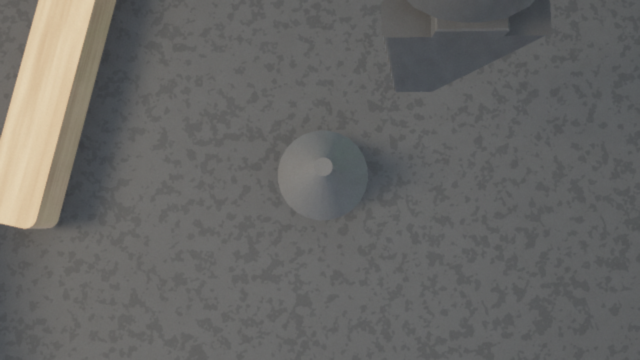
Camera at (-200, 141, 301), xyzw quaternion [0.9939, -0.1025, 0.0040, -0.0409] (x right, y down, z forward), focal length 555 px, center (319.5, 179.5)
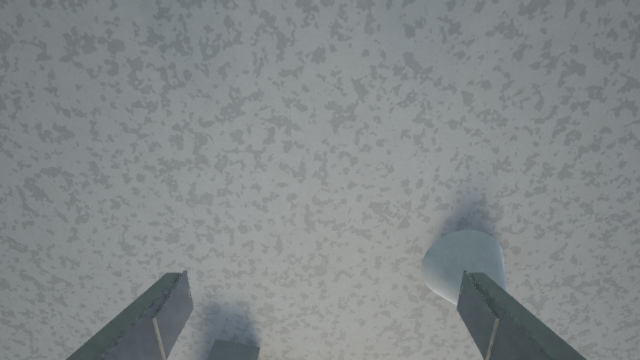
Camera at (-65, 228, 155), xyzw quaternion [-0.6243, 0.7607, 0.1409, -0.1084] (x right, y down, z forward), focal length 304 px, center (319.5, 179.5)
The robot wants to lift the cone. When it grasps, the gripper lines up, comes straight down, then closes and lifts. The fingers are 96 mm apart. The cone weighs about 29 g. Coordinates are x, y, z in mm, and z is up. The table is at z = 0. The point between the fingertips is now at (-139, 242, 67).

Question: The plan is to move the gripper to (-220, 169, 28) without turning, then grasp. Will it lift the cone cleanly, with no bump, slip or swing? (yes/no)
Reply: no

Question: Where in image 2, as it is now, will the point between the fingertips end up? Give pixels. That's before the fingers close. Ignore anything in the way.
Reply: (482, 338)
